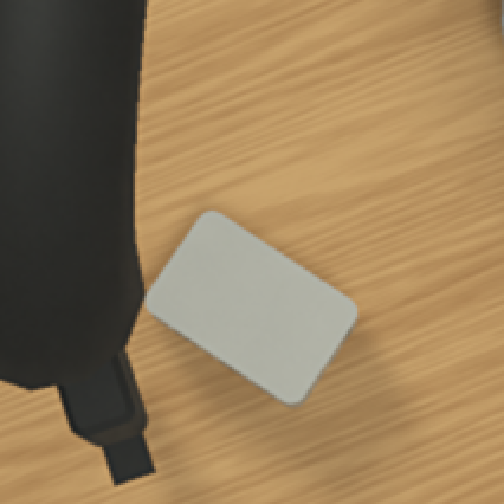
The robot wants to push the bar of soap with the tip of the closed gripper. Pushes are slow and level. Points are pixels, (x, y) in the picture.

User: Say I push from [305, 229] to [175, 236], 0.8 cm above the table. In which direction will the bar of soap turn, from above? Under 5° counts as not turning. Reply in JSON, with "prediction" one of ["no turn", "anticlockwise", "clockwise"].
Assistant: {"prediction": "anticlockwise"}
